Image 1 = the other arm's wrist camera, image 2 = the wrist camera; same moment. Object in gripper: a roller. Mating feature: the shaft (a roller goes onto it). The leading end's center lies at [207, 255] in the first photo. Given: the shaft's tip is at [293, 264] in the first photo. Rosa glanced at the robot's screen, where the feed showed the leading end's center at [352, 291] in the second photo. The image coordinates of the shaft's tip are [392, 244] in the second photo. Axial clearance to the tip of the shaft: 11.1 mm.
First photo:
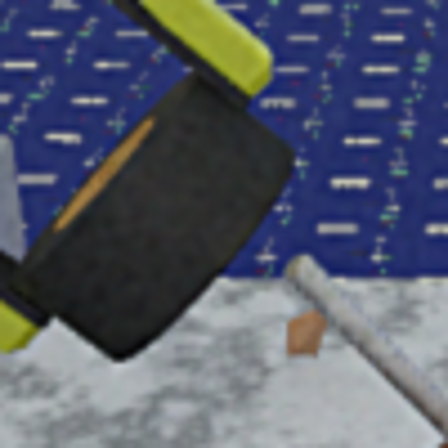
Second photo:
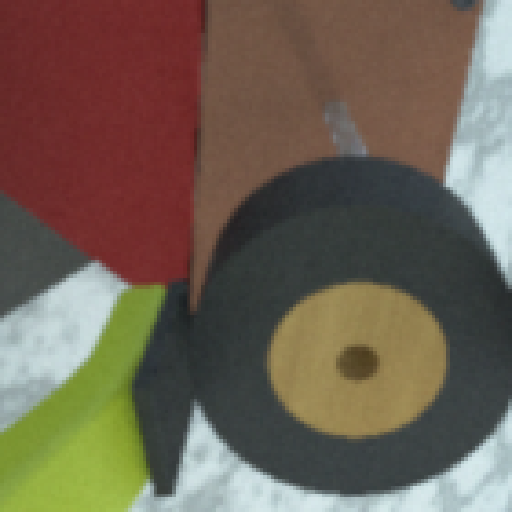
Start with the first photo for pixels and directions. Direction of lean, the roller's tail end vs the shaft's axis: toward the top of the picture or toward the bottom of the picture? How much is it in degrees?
6 degrees down
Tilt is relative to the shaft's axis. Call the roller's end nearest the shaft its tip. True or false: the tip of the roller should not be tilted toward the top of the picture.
True
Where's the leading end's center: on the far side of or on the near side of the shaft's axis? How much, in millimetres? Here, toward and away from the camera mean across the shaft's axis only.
0.7 mm to the far side
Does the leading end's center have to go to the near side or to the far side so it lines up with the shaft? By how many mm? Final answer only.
0.7 mm to the near side
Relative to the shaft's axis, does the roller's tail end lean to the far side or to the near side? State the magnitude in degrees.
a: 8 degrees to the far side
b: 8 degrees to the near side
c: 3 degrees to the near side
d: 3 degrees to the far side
a
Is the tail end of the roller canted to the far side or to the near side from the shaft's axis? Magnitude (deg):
8 degrees to the far side
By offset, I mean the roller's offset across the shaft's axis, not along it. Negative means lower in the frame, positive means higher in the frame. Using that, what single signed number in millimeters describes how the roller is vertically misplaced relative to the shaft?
-8.8 mm
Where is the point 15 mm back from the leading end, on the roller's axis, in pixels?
[134, 197]
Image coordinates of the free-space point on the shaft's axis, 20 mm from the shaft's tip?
[211, 181]
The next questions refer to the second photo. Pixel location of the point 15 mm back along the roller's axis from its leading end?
[356, 340]
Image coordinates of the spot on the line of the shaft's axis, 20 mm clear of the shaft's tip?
[421, 311]
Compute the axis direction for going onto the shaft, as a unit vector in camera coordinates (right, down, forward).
[-0.19, -0.51, 0.84]
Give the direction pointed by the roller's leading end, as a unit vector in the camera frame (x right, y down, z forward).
[-0.05, -0.41, 0.91]
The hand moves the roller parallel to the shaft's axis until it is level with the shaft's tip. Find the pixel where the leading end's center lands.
[340, 255]
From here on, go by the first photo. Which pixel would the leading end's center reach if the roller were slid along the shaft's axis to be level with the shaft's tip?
[253, 300]
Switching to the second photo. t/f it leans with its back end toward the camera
true
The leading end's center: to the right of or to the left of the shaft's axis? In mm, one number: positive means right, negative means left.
-8.7
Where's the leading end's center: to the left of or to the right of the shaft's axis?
left
